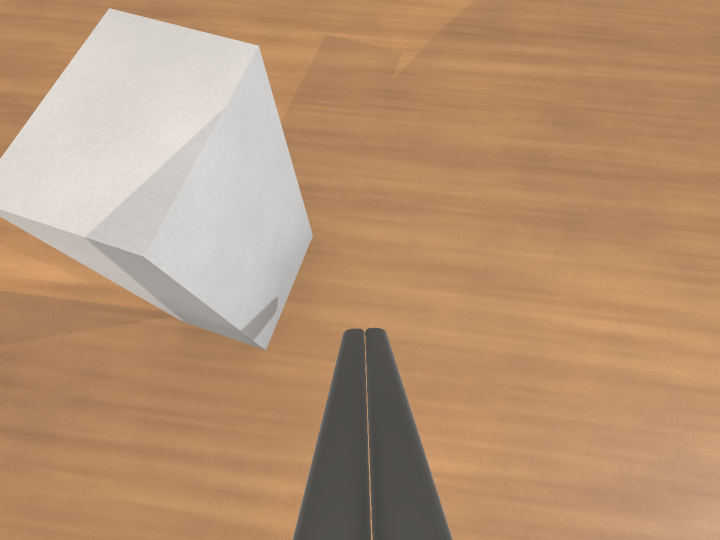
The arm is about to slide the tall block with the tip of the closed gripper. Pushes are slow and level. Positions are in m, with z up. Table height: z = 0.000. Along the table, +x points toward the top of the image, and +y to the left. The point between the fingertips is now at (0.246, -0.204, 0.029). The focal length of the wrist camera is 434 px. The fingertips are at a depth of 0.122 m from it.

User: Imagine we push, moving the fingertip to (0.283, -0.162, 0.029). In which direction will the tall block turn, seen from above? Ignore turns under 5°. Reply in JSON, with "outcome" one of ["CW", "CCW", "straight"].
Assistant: {"outcome": "CCW"}

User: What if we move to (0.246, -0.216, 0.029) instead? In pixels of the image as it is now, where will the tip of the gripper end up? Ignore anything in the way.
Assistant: (407, 336)

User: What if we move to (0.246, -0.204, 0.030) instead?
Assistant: (364, 335)

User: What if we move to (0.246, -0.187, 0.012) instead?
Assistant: (310, 347)
